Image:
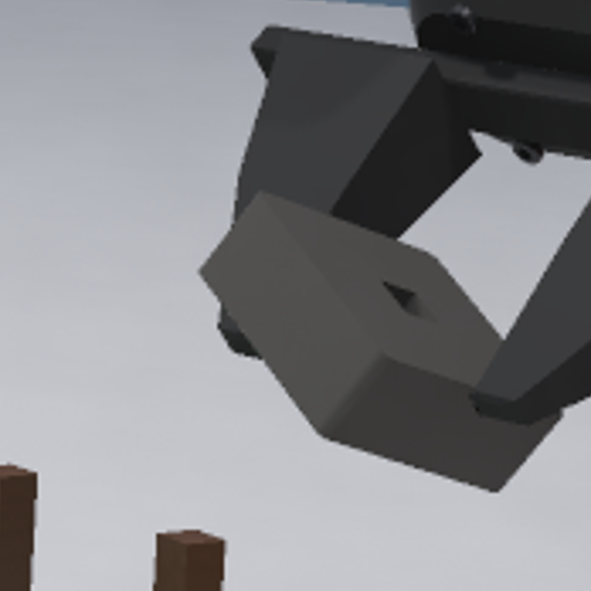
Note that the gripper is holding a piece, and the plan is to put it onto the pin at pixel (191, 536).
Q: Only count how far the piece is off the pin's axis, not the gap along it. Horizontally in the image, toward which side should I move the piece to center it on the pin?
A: The left.
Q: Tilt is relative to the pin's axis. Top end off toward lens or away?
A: toward
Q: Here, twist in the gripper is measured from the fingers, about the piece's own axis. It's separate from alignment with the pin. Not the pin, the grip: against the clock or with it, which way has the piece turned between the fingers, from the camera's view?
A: with
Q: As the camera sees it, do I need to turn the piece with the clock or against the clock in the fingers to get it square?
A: against
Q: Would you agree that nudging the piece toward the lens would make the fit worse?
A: No
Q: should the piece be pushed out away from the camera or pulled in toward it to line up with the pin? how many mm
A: pulled in toward the camera, 18.3 mm
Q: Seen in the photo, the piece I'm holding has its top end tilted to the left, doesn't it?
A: No
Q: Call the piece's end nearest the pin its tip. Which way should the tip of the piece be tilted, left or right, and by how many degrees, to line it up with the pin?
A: Right, 32 degrees
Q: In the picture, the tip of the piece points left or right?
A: left
